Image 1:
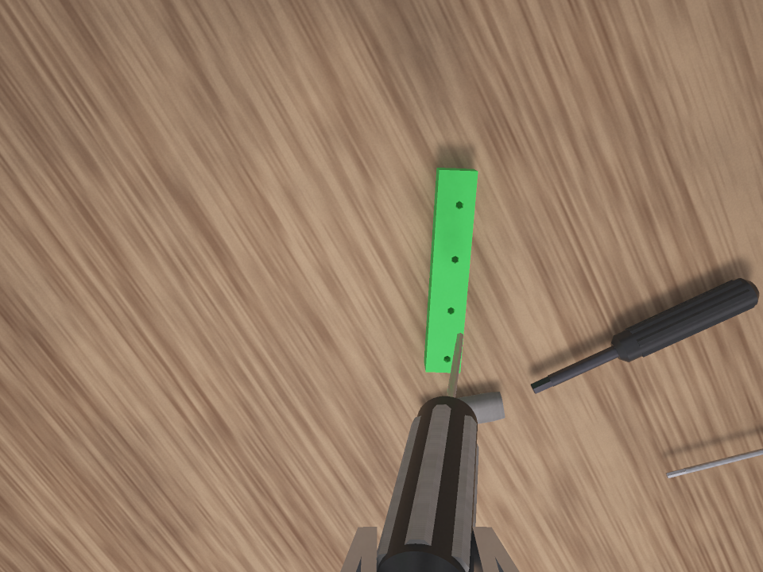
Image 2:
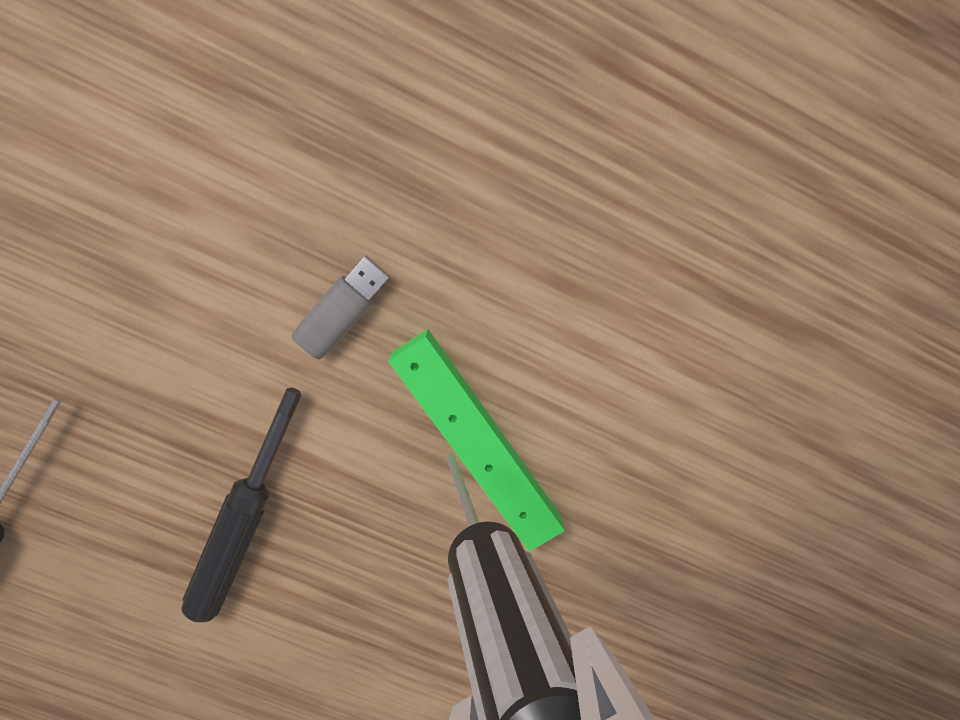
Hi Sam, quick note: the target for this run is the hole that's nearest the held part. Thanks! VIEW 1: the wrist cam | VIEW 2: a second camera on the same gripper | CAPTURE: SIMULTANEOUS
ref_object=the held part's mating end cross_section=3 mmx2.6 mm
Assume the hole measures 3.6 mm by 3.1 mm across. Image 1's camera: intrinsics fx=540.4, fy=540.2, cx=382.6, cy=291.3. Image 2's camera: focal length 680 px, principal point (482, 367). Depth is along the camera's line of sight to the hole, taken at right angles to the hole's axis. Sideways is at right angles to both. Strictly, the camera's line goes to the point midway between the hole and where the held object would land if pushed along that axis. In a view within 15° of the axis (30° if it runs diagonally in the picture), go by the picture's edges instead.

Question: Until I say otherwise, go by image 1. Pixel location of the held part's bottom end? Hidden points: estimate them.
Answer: (460, 335)
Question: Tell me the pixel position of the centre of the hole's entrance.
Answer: (451, 310)
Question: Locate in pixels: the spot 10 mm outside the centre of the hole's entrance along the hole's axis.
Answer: (453, 318)
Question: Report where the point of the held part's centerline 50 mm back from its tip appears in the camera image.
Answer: (452, 388)
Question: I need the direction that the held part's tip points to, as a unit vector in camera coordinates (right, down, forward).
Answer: [0.19, -0.29, 0.94]
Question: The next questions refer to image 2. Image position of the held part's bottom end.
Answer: (450, 457)
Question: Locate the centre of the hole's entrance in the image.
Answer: (452, 419)
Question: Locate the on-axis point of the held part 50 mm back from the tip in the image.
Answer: (471, 517)
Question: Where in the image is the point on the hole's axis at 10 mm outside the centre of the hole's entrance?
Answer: (451, 429)
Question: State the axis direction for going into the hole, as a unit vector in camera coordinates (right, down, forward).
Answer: [0.00, -0.30, 0.95]
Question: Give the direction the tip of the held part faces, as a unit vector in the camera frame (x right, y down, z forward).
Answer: [-0.16, -0.20, 0.97]
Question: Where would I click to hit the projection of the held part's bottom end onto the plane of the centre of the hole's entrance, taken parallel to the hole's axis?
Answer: (454, 420)
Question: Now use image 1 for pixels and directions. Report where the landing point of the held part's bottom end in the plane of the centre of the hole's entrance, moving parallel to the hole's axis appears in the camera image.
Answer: (450, 309)
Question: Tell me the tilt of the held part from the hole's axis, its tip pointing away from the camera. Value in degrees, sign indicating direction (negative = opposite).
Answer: +5
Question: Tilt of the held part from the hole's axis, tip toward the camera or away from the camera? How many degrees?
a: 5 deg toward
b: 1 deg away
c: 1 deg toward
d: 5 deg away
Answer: d
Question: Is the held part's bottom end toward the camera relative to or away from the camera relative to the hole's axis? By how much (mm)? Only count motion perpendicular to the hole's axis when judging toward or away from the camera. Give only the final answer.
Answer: Toward, 1 mm
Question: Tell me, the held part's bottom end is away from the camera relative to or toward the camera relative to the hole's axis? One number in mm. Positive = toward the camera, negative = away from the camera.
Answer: +1
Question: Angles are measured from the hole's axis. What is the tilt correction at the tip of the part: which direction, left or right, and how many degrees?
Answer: Left, 10°
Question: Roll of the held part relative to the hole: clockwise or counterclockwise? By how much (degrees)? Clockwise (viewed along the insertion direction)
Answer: Unclear from this view: probably between 5 deg clockwise and 28 deg counterclockwise. A closer look or another angle would help.
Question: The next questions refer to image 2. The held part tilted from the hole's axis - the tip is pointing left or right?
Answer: Left
